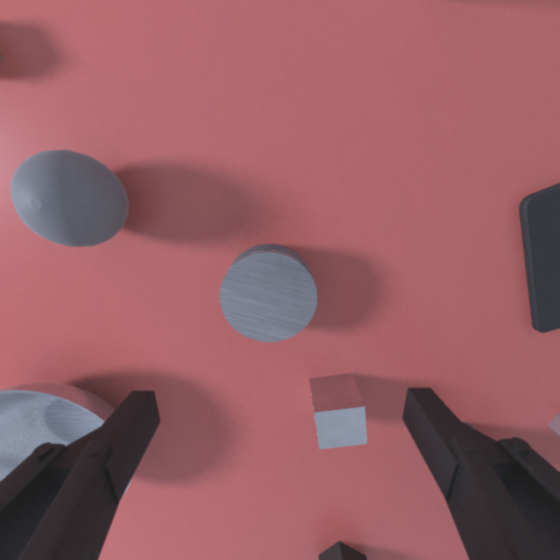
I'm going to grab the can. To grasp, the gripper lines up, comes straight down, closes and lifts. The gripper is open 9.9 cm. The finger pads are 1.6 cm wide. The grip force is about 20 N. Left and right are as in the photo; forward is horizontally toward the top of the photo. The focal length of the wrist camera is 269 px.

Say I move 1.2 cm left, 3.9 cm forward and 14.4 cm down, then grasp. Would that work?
No
